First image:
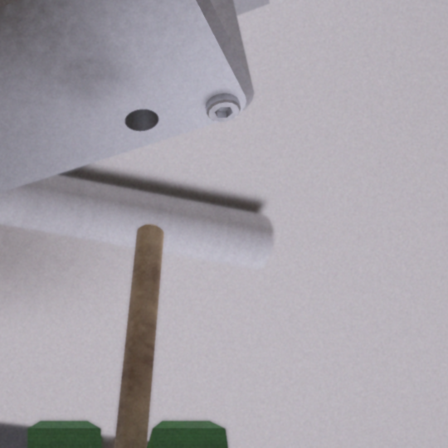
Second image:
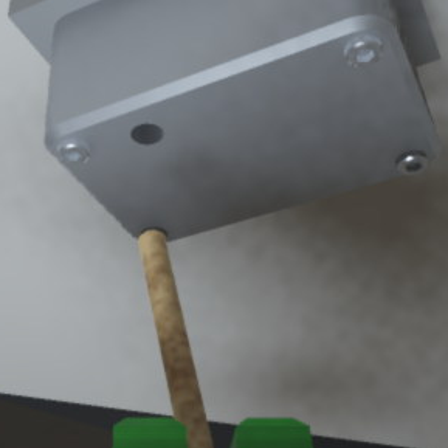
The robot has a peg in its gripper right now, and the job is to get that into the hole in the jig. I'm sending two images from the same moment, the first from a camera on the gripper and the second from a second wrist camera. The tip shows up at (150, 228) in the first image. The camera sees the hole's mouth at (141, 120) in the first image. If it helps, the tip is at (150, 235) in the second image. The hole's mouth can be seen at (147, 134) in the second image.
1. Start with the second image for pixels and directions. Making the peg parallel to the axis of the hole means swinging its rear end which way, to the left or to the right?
Left
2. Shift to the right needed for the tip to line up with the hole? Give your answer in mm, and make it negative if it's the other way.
-0.2
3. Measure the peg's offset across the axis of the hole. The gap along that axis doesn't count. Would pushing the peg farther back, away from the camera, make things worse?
No
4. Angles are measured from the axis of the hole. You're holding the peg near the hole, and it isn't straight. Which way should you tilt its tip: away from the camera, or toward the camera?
toward
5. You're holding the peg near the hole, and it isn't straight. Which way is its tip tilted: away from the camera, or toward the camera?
away
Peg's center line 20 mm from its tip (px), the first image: (139, 351)
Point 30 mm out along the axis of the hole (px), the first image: (157, 276)
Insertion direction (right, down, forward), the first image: [0.00, -0.76, 0.65]
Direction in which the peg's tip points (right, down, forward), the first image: [0.16, -0.77, 0.61]
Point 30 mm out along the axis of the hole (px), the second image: (150, 288)
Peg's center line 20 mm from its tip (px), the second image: (176, 352)
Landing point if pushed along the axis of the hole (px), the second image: (148, 131)
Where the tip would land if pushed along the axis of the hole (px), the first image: (140, 123)
